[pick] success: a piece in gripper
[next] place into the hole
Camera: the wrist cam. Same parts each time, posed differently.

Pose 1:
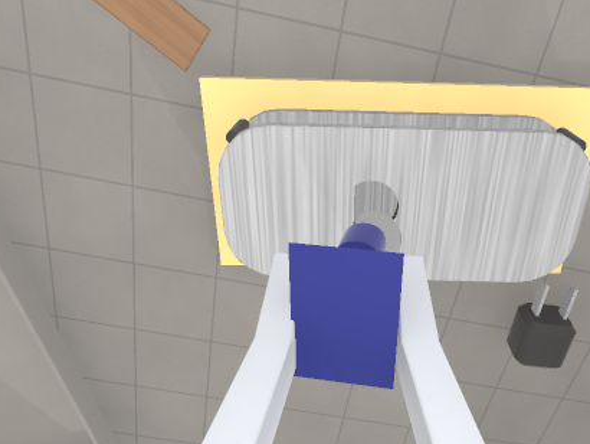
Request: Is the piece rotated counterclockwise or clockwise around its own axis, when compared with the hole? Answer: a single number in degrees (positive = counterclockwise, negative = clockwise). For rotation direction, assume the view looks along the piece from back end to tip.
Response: 0
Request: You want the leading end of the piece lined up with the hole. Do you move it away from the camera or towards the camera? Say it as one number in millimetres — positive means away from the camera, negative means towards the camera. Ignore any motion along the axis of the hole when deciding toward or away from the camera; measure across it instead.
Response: -1.8
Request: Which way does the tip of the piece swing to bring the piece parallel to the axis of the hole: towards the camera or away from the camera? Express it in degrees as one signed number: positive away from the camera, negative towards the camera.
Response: -4
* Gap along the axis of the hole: 20.6 mm

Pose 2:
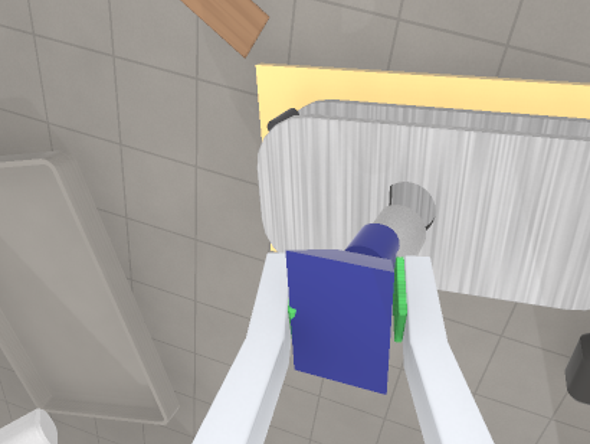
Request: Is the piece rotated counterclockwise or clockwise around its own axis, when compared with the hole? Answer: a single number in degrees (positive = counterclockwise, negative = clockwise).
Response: 0
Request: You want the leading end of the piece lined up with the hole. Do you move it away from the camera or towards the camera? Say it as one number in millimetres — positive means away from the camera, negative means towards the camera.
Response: -1.6
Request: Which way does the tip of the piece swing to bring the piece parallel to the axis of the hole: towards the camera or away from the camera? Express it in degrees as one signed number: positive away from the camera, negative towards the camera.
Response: 3
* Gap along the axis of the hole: 11.6 mm
